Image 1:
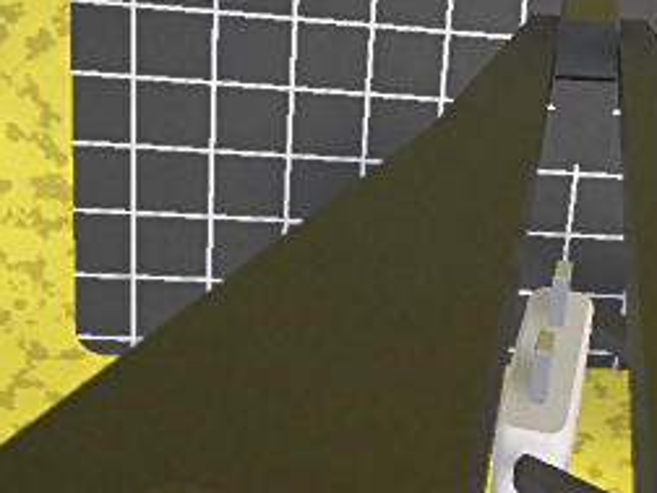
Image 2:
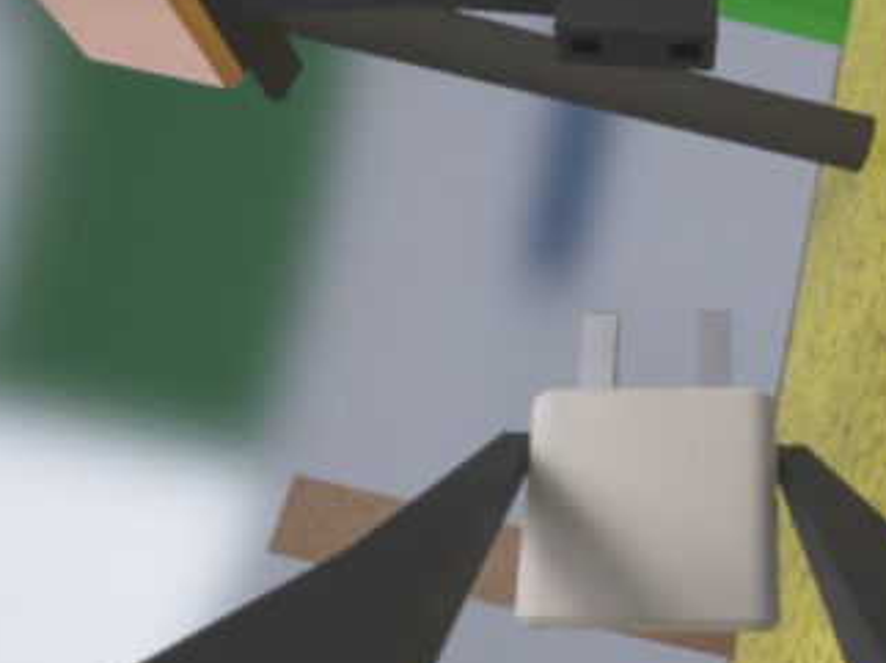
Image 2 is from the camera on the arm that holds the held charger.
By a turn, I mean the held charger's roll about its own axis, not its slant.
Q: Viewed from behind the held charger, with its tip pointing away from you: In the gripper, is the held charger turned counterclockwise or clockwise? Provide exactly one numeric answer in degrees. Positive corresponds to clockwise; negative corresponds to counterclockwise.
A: -7

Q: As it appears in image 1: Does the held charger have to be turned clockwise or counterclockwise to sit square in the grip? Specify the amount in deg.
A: 7° counterclockwise

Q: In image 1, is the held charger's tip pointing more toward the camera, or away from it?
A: Toward
